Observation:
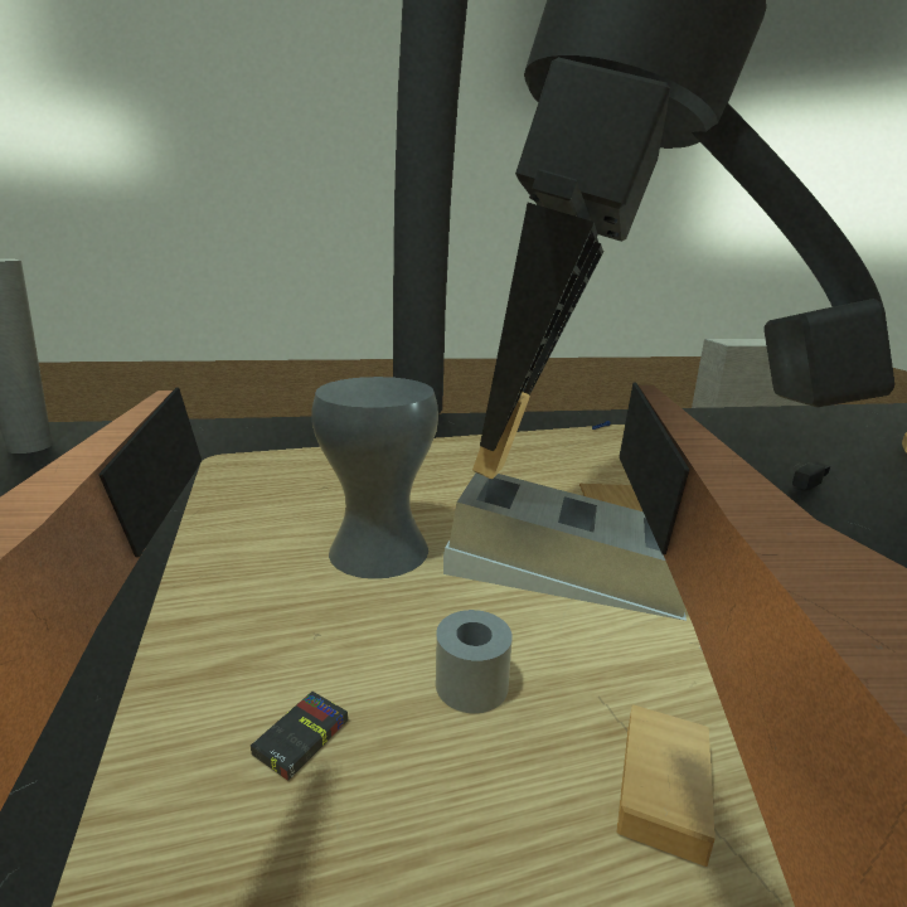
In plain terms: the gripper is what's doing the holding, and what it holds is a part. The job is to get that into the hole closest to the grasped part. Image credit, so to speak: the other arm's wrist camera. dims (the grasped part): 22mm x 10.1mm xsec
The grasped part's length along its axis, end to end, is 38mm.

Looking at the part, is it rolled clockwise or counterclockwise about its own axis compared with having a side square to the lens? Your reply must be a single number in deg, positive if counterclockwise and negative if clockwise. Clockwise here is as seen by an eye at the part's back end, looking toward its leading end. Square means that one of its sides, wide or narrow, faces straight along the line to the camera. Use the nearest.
-8

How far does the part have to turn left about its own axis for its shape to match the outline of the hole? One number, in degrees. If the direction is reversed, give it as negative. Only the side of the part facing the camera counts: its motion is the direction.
-3

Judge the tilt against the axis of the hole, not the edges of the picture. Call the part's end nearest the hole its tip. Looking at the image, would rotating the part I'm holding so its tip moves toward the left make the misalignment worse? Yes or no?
Yes

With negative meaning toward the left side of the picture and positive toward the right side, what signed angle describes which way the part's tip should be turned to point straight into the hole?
+8°

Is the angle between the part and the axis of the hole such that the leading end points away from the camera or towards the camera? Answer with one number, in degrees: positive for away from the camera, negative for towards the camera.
-6

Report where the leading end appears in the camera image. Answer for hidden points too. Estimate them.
[487, 469]

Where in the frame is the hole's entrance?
[499, 491]

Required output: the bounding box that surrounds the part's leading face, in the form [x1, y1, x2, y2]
[473, 461, 500, 479]

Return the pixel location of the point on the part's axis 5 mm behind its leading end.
[491, 460]

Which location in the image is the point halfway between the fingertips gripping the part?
[494, 441]

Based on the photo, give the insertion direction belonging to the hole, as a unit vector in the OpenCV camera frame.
[-0.15, 0.91, 0.38]

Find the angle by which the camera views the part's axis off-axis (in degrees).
72°

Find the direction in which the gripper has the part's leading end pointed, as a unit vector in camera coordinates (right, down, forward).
[-0.30, 0.91, 0.30]

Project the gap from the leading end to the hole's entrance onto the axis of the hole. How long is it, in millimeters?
10.1 mm

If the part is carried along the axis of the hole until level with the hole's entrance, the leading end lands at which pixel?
[484, 489]
